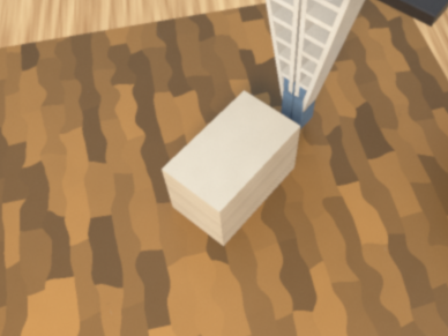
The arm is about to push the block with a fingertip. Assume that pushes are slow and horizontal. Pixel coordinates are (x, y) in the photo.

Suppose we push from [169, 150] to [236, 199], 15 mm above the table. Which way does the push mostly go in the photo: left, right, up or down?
right

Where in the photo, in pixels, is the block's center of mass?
[233, 168]

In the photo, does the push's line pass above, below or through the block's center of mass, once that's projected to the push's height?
Below it

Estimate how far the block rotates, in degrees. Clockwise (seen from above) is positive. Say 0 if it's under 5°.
-35
